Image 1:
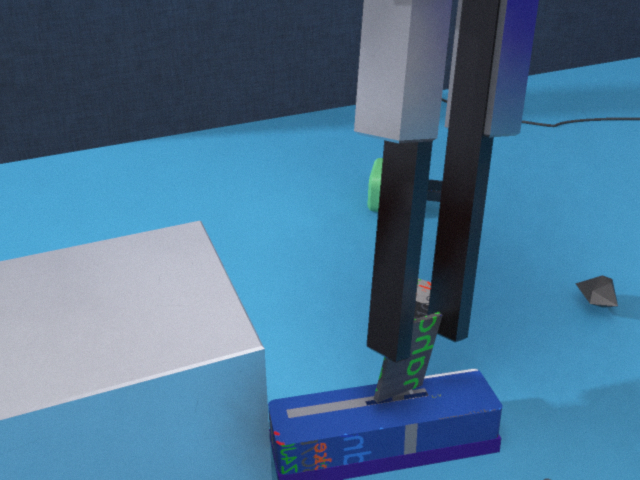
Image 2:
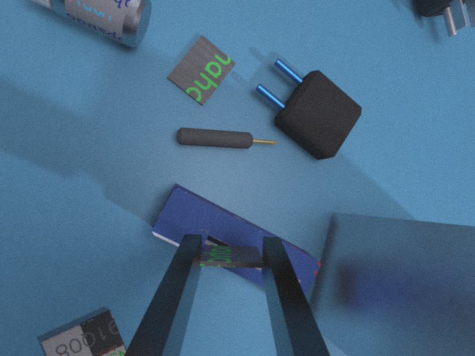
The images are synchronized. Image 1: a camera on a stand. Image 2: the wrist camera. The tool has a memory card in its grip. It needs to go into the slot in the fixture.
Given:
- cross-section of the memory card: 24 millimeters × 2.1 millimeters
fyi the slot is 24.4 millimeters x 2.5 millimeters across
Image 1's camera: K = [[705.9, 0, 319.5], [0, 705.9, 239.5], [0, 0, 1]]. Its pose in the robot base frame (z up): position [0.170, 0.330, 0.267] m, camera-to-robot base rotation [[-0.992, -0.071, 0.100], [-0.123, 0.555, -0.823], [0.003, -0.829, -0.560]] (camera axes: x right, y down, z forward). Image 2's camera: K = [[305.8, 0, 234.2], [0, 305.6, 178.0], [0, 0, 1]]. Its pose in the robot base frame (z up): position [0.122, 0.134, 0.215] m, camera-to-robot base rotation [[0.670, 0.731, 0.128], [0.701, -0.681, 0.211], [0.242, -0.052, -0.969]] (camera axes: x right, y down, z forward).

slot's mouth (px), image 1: [397, 398]
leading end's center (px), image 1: [398, 392]
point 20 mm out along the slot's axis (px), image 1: [398, 355]
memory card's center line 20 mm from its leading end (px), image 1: [410, 348]
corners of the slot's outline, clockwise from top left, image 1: [365, 401], [426, 391], [428, 395], [366, 405]
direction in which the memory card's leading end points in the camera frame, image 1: [-0.18, 0.90, 0.41]
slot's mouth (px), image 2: [229, 248]
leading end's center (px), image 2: [232, 247]
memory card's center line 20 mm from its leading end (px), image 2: [231, 257]
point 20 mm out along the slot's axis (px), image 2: [237, 260]
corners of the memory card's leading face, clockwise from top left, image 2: [206, 244], [257, 246], [257, 250], [206, 249]
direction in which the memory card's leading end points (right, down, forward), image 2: [0.00, 0.03, 1.00]
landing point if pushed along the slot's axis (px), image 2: [230, 245]
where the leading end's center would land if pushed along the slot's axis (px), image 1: [397, 400]
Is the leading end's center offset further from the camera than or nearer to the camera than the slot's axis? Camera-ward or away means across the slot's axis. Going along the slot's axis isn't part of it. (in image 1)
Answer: nearer
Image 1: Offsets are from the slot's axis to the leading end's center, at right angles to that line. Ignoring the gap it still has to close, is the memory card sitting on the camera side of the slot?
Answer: Yes
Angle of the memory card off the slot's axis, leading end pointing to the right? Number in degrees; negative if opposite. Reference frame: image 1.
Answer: -11
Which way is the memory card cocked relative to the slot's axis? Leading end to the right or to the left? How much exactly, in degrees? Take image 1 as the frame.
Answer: 11 degrees left
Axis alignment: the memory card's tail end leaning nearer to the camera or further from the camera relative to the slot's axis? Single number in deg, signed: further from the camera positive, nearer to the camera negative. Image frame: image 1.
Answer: 5
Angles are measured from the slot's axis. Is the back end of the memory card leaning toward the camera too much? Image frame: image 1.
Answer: No
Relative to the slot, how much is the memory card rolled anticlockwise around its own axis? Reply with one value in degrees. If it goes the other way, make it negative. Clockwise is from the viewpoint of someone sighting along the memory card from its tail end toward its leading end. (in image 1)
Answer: 26
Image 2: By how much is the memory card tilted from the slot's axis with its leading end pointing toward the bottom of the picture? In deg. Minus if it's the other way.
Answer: 5
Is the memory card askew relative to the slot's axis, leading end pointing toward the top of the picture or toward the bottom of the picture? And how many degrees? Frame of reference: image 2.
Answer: 5 degrees down
